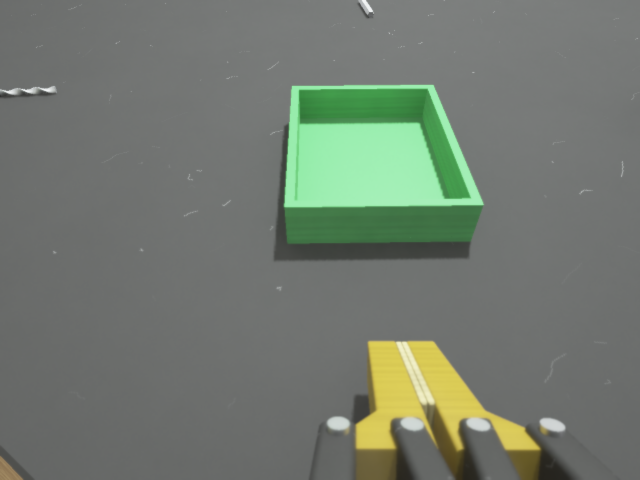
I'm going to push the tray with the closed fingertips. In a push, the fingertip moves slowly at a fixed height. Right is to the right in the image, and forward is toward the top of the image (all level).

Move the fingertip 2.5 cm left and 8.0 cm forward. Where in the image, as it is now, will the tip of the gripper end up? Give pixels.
(320, 198)

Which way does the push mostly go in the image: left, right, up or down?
up

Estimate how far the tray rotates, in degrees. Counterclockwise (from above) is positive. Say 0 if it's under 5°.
-9
